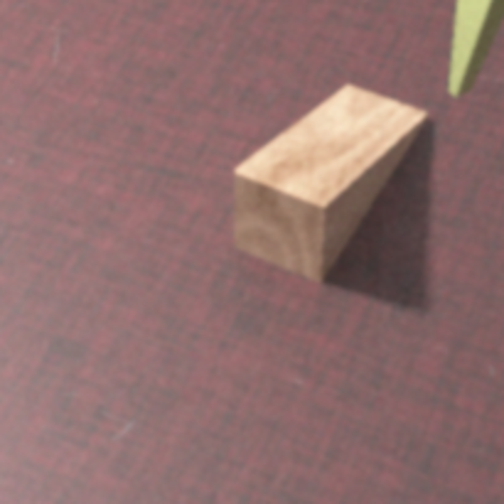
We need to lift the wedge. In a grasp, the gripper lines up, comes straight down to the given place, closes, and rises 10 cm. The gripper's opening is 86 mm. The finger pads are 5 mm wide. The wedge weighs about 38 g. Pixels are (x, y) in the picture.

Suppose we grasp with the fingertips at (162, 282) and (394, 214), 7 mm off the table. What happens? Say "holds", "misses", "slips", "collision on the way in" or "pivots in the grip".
slips
